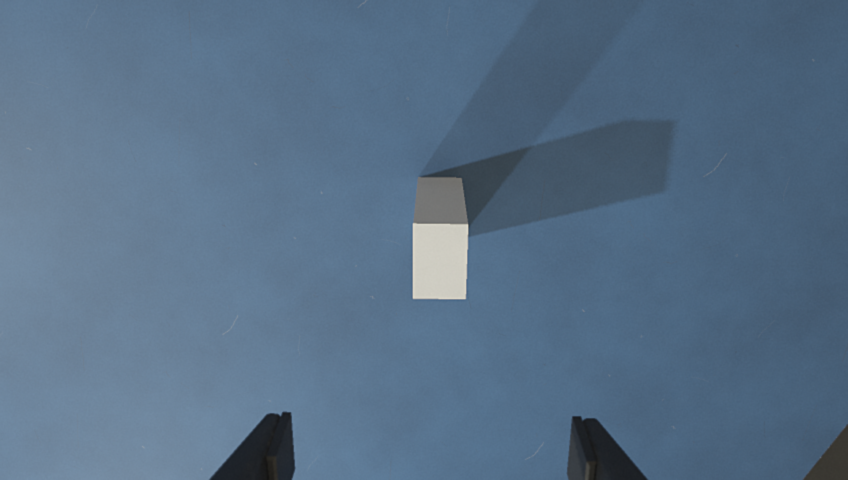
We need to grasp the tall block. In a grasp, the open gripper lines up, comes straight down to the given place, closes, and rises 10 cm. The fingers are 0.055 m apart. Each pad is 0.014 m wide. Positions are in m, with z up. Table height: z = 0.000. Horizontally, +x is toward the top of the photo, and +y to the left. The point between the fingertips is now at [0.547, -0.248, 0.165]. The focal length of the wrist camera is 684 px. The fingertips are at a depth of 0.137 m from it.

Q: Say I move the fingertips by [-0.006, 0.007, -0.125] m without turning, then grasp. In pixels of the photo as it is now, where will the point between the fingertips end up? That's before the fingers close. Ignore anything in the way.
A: [415, 252]

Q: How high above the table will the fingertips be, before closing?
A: 0.040 m

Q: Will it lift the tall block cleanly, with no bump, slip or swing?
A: Yes
